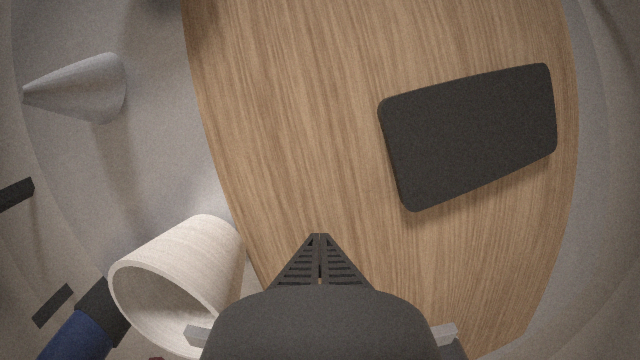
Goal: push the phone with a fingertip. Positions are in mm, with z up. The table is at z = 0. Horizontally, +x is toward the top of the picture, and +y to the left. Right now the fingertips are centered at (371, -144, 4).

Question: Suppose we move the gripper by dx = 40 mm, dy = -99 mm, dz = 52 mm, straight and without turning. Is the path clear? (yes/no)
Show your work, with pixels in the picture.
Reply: Path of the gripper's tip: (319, 239) to (516, 211)
Height above the table: 4 mm to 56 mm
Nothing is in the way.
Answer: yes

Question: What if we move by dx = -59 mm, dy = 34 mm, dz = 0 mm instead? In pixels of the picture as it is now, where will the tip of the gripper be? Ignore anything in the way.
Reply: (276, 300)

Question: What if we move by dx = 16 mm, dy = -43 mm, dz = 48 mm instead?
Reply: (412, 260)

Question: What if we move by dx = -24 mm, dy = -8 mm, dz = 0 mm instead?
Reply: (331, 267)
